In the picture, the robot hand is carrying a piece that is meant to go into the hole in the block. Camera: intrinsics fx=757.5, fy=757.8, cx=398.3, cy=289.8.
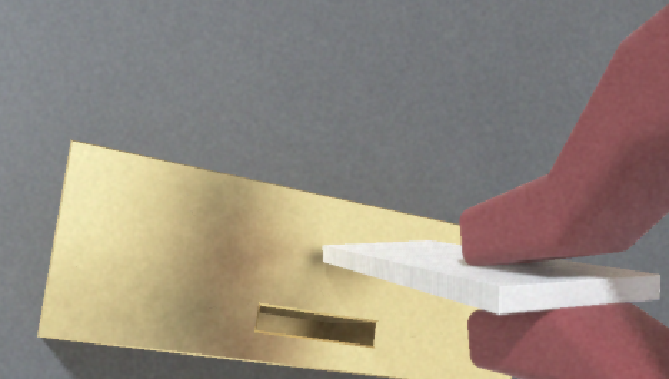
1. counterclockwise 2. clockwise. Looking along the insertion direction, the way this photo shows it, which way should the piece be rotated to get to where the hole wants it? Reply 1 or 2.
2

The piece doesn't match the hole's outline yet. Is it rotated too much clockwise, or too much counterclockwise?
It's rotated too much counterclockwise.

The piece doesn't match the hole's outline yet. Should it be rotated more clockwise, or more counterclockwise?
It should be rotated more clockwise.

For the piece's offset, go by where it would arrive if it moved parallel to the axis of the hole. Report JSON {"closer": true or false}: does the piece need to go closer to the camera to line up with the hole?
{"closer": true}

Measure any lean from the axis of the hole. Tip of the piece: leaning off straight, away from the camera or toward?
Away

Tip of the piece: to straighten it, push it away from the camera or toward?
Toward

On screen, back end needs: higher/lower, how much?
Higher, 9°

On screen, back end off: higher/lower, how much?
Lower, 9°

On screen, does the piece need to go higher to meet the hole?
No
